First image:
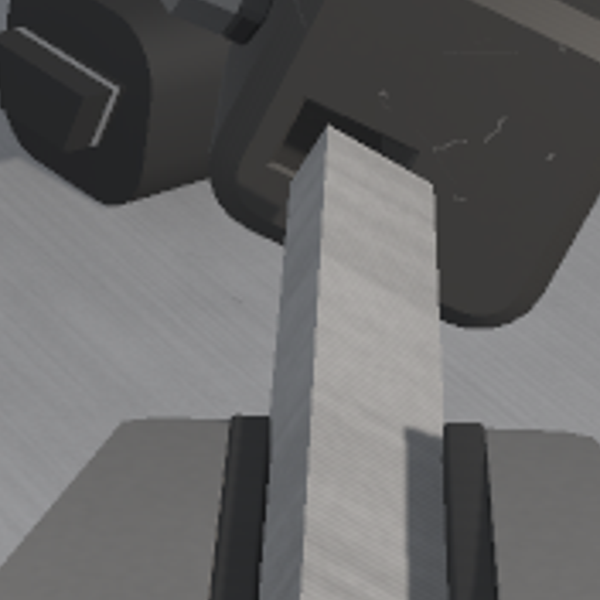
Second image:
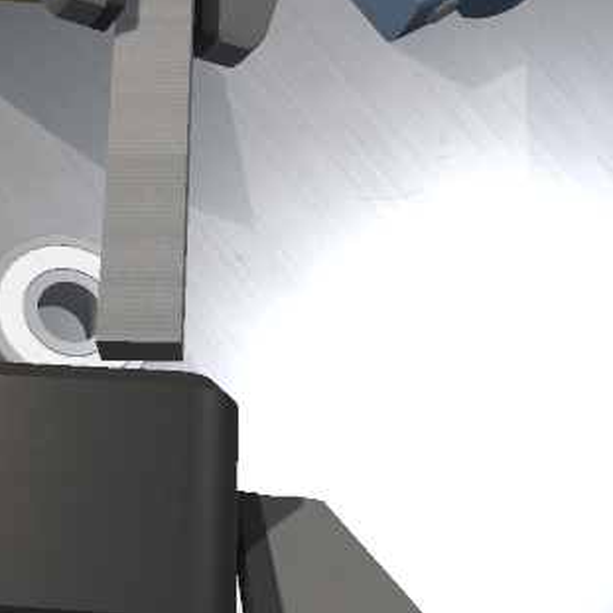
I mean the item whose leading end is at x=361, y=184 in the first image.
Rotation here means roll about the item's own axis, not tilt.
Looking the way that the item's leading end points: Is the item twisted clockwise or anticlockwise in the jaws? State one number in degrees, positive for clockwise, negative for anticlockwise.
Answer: 30

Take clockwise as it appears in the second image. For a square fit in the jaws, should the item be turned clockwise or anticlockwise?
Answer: Clockwise

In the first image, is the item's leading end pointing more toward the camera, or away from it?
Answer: Away
